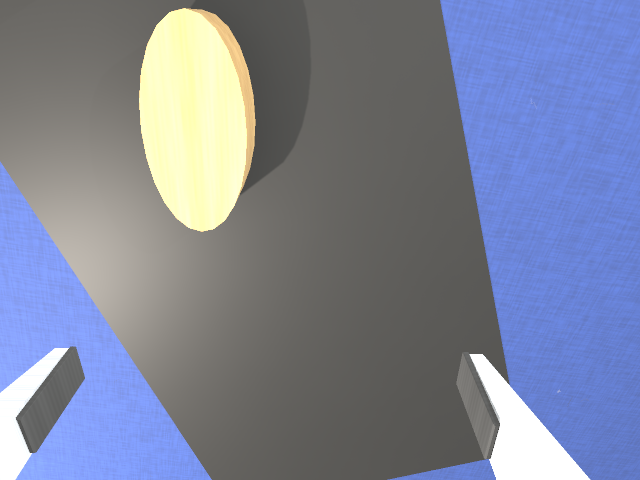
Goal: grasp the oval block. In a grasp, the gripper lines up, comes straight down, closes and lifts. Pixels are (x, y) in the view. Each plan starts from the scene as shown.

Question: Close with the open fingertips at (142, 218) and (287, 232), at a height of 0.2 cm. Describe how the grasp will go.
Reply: The fingers miss it, and close on air.

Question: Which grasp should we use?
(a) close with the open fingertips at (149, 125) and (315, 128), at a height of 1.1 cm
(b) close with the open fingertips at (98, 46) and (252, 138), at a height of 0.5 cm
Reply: (a)

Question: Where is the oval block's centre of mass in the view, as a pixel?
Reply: (201, 125)
